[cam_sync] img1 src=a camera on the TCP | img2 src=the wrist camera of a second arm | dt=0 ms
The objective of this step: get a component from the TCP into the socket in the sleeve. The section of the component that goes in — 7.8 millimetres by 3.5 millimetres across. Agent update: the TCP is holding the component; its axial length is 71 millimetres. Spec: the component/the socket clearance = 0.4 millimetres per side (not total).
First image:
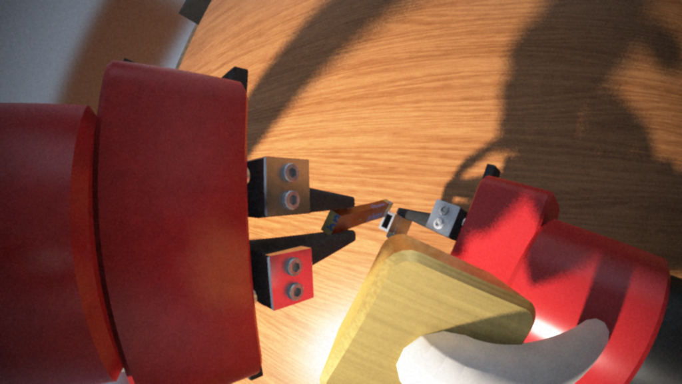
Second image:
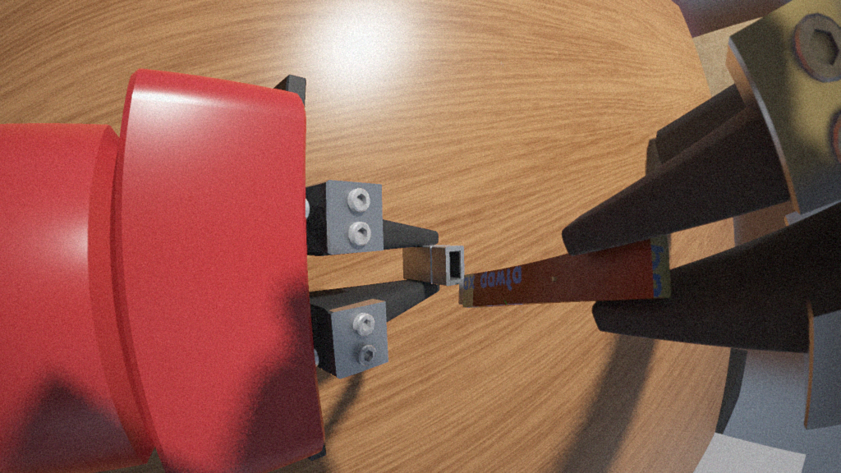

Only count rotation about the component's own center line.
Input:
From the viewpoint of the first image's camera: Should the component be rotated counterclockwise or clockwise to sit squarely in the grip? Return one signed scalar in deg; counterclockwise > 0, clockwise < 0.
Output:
31

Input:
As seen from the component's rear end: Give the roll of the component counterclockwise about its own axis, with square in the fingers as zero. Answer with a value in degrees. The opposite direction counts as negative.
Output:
-31

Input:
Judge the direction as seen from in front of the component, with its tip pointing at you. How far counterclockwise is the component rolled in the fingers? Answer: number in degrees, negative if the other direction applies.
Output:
31

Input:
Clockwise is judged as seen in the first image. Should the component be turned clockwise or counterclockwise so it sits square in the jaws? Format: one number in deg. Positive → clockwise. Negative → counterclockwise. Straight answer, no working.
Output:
-31
